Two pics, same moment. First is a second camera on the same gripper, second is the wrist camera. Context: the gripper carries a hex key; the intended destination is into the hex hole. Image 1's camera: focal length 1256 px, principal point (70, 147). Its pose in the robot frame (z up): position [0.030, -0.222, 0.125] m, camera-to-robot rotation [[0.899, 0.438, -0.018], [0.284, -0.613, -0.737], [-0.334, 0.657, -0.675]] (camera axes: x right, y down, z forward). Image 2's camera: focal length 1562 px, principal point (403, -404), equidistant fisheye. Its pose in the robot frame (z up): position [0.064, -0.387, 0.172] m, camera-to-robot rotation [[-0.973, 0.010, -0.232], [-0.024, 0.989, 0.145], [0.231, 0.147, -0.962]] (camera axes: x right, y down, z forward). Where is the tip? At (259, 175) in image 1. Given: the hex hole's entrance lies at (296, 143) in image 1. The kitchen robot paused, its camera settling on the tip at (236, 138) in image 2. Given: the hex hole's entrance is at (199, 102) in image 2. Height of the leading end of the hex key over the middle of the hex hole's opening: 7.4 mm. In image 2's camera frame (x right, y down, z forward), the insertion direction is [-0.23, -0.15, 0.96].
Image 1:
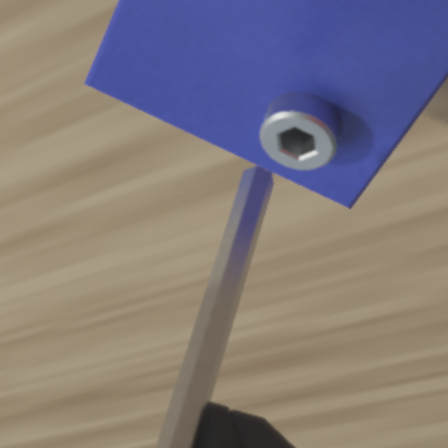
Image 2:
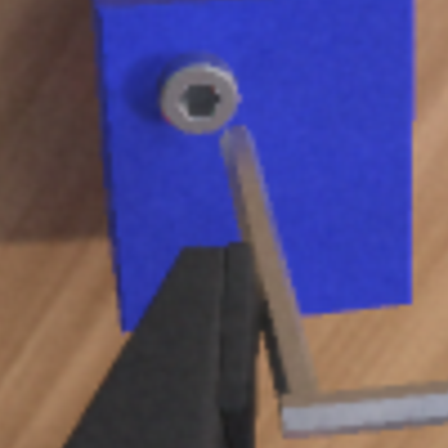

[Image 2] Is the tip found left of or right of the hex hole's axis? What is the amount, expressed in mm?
Right, 3 mm
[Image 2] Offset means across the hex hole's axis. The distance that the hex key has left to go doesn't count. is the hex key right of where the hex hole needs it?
yes
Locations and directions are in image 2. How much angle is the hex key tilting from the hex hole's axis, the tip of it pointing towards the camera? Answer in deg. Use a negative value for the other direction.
-2
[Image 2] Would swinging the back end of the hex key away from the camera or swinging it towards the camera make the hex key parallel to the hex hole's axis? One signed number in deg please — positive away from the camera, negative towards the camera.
+2
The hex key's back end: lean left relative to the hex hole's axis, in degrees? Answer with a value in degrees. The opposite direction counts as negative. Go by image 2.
+1
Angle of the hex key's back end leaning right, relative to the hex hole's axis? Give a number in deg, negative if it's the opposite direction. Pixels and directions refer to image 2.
-1
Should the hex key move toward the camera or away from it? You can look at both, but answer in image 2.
toward
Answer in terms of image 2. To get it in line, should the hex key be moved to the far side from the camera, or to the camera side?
To the camera side, 1 mm.
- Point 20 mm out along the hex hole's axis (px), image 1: (252, 280)
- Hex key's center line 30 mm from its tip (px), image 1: (184, 419)
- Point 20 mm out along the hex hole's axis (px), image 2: (224, 198)
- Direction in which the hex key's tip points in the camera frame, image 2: [-0.20, -0.12, 0.97]
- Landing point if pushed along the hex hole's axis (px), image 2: (226, 105)
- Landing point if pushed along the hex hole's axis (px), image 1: (275, 128)
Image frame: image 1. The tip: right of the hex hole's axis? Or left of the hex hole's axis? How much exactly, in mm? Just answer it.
Left, 3 mm
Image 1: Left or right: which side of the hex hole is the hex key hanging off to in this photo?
left
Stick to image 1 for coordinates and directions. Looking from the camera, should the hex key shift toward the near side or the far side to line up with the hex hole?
Far side
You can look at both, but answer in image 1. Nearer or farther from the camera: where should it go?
farther
